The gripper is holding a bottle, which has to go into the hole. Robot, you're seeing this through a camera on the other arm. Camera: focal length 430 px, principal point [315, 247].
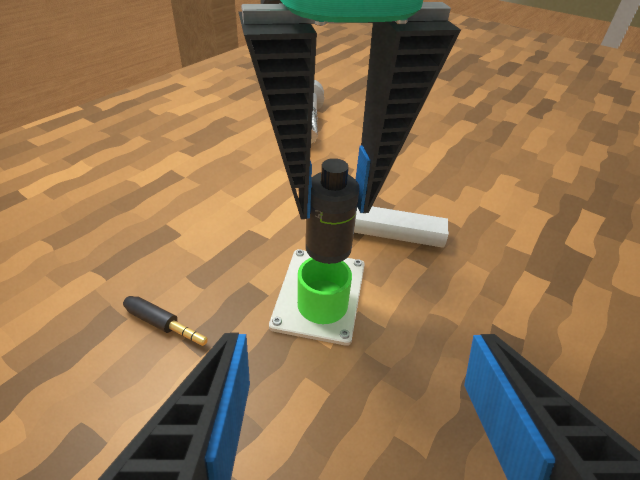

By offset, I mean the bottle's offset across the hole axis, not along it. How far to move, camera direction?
5 mm toward the camera.
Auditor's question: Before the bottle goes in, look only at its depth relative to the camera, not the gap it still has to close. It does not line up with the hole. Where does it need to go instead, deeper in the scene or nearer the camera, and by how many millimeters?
Nearer the camera, 5 mm
